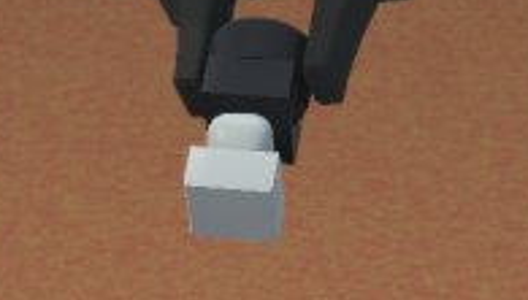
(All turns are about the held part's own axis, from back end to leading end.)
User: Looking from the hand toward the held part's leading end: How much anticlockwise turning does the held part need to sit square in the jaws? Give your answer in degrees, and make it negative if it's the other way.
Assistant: -14

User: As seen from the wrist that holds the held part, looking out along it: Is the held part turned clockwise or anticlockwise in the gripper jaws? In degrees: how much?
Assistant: 14° anticlockwise

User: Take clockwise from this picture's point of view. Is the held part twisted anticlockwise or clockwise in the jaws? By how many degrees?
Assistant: 14° clockwise

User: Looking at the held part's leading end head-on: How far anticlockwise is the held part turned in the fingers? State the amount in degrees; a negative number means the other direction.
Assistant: -14
